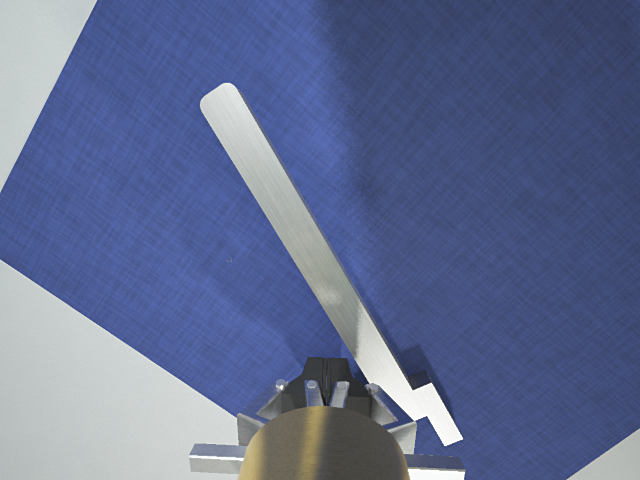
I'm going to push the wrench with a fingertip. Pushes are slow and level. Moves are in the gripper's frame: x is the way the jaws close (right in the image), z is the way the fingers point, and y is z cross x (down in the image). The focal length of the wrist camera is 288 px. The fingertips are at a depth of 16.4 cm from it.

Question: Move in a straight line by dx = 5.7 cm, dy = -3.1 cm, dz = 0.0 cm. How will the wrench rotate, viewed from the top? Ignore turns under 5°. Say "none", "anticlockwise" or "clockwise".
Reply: anticlockwise

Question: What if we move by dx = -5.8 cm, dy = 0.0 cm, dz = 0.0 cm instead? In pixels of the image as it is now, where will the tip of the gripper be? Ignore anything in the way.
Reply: (225, 368)

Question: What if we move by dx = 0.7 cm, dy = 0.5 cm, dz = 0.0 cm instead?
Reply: (339, 381)
